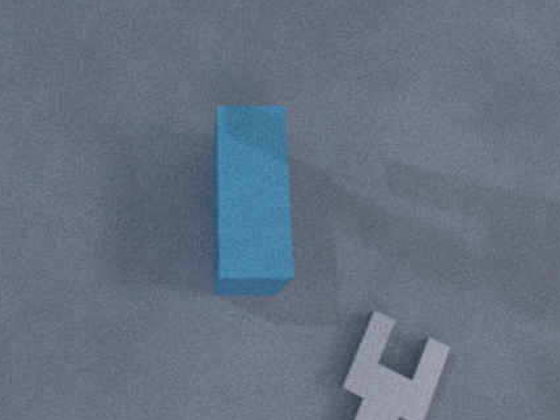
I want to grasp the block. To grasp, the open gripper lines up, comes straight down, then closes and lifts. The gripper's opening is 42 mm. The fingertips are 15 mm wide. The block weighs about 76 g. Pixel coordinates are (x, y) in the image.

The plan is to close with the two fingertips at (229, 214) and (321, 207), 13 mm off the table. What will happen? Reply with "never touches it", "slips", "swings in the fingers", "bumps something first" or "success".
bumps something first
